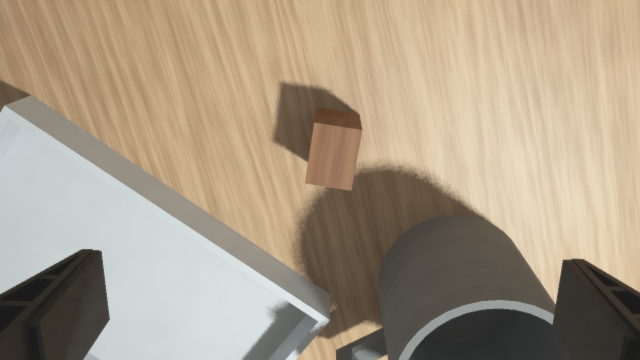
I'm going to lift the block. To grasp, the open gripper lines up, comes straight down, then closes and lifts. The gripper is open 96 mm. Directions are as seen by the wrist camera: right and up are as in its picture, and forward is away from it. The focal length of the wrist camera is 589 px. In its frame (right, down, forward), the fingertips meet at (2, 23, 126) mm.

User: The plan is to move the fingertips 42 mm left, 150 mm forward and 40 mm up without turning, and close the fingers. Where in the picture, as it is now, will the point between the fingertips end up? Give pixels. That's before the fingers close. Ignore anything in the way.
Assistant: (235, 144)

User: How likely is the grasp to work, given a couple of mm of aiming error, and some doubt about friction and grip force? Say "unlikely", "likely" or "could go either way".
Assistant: unlikely

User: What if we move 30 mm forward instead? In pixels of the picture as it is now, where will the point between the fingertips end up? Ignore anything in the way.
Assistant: (327, 268)
